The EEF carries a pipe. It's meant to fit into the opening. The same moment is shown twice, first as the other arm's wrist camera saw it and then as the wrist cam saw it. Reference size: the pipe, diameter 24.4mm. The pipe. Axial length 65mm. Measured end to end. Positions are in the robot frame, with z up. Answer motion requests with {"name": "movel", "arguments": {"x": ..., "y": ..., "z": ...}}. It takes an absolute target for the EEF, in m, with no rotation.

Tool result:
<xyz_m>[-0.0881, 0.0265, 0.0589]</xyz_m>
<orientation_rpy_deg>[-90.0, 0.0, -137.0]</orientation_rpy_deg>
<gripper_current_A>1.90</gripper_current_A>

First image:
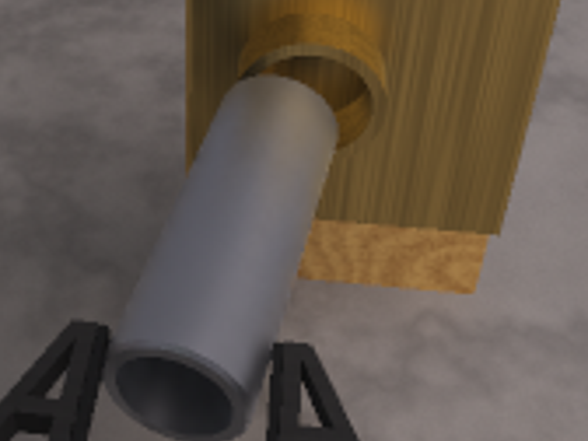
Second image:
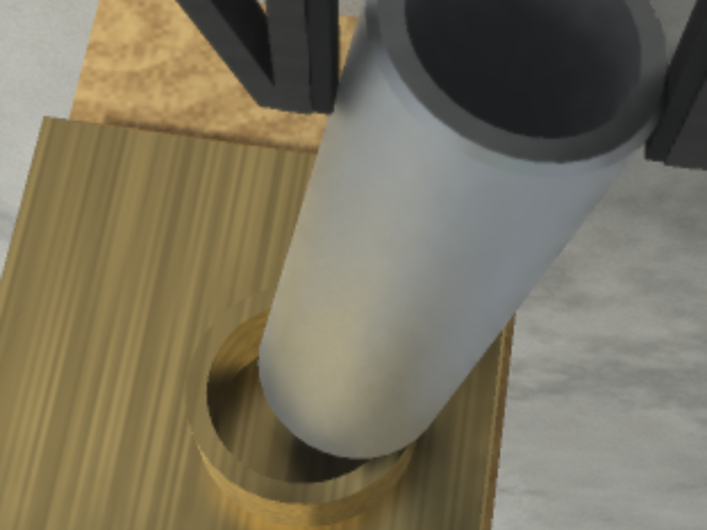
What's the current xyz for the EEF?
[-0.0881, 0.0265, 0.0589]
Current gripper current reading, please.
1.90 A
